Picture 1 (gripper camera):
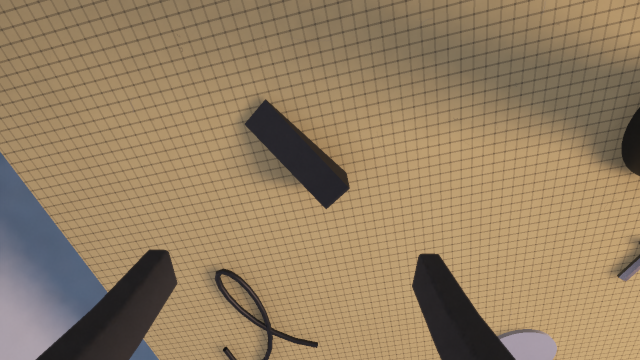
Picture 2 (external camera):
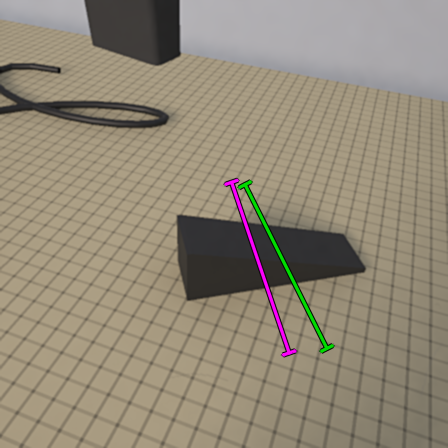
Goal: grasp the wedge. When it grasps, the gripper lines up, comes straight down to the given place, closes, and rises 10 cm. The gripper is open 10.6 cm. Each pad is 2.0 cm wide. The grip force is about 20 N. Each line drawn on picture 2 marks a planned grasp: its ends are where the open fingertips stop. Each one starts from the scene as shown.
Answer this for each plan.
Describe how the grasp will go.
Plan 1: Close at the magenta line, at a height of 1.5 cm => It's held firmly, and lifts cleanly.
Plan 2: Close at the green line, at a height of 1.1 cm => It's held firmly, and lifts cleanly.
